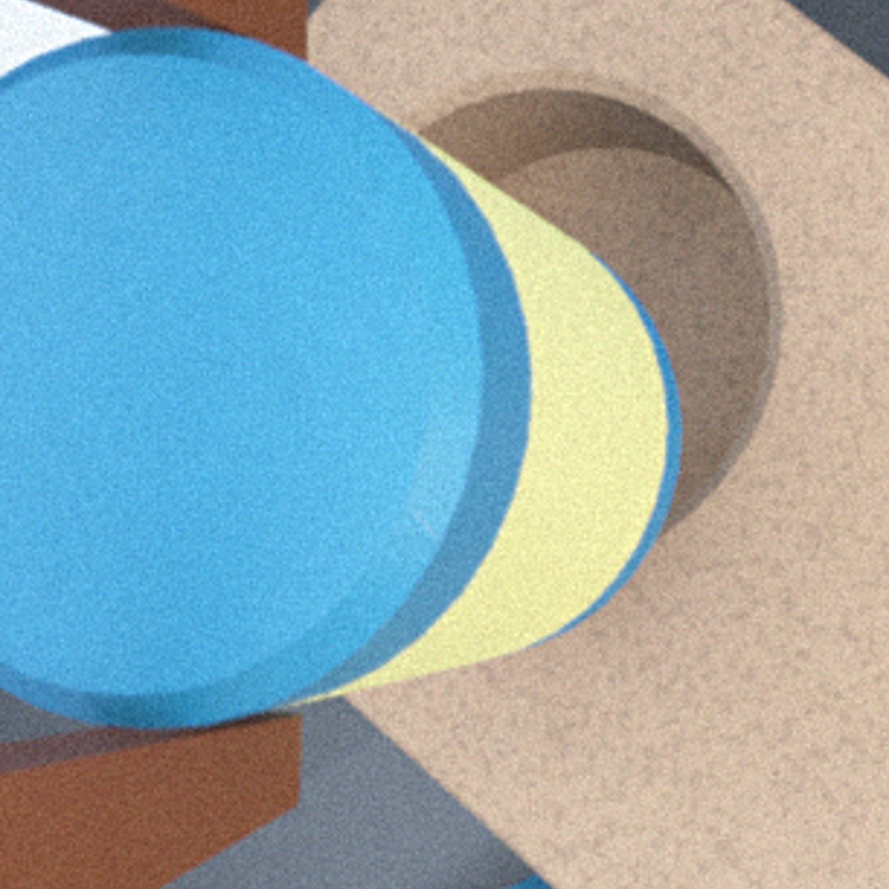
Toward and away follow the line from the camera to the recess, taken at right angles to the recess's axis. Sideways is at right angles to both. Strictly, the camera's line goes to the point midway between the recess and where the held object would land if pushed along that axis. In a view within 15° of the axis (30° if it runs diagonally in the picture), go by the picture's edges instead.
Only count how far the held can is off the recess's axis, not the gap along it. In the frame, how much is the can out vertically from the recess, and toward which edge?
11.3 mm, toward the bottom edge

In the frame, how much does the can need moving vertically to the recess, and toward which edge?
11.3 mm, toward the top edge

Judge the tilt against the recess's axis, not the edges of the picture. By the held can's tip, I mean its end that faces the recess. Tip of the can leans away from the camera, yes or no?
Yes
